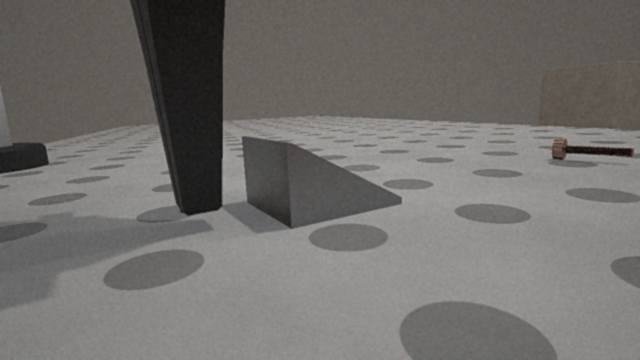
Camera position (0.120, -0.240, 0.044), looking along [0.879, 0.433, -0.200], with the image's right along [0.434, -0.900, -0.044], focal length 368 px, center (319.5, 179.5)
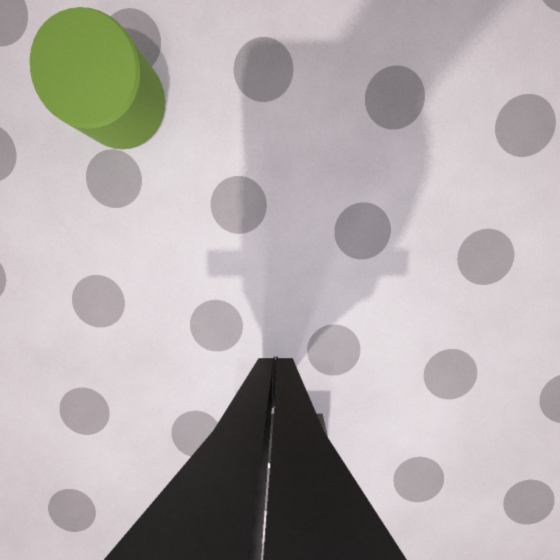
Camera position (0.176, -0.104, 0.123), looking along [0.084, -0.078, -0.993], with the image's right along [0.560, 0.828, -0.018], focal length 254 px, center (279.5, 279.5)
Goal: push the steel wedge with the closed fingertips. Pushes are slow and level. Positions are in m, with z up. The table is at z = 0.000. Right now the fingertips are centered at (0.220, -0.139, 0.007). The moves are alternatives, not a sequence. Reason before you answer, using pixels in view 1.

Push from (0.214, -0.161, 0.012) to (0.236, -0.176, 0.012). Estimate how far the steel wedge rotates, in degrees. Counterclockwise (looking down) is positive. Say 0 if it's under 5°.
Center of mass: (305, 182)
Path: (235, 204) to (305, 192)
Looking along the push, its line passes 0.022 m right of the center of mass.
Pushing on the right turns it counterclockwise.
Answer: 19

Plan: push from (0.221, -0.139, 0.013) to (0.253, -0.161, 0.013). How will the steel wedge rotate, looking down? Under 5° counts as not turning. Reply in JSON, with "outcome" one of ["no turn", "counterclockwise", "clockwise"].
Center of mass: (305, 182)
Path: (201, 193) to (292, 179)
The line of the push goes through the center of mass.
That leaves almost no lever to turn it.
Answer: {"outcome": "no turn"}

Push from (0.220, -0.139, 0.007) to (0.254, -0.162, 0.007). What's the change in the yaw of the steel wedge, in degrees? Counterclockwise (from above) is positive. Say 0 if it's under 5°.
Center of mass: (305, 182)
Path: (199, 209) to (296, 192)
The line of the push goes through the center of mass.
That leaves almost no lever to turn it.
Answer: 0

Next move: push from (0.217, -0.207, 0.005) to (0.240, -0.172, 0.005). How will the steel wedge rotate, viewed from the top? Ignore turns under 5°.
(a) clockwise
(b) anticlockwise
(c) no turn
Center of mass: (305, 182)
Path: (367, 237) to (301, 206)
Looking along the push, its line passes 0.011 m left of the center of mass.
Pushing on the left turns it clockwise.
Answer: a
